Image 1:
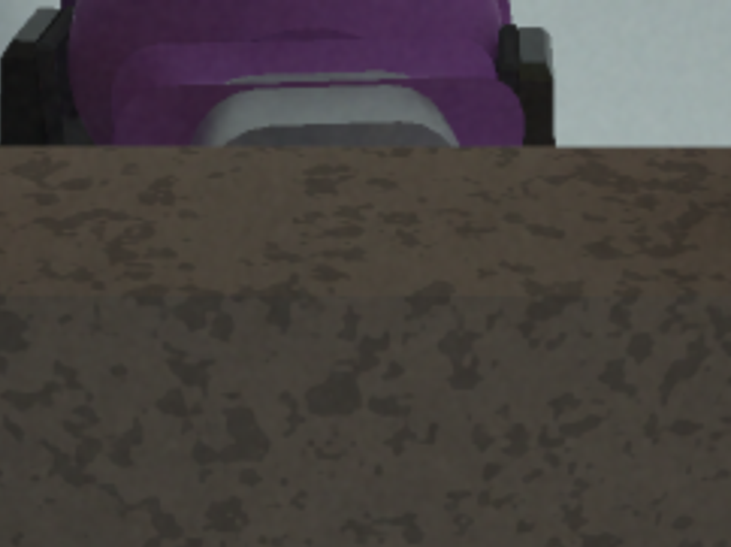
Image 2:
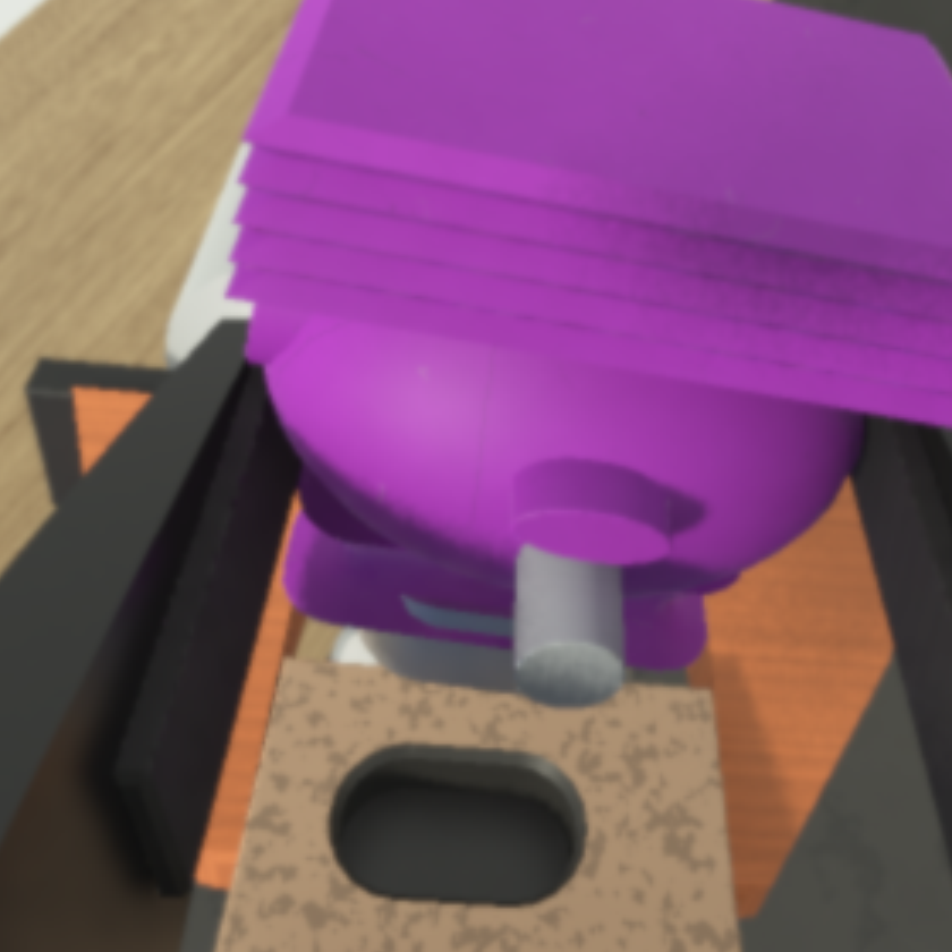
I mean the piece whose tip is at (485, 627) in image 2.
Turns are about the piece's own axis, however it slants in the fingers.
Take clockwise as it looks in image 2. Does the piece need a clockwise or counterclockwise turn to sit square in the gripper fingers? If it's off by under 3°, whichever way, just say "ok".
ok
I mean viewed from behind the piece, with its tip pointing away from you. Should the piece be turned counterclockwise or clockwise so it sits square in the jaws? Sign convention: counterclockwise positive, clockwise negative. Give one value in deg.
-1
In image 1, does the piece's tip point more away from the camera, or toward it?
Toward
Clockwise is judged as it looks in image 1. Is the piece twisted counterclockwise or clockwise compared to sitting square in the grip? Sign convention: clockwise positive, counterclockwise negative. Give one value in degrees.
1
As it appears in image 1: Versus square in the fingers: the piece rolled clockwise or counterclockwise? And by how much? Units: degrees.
1° clockwise
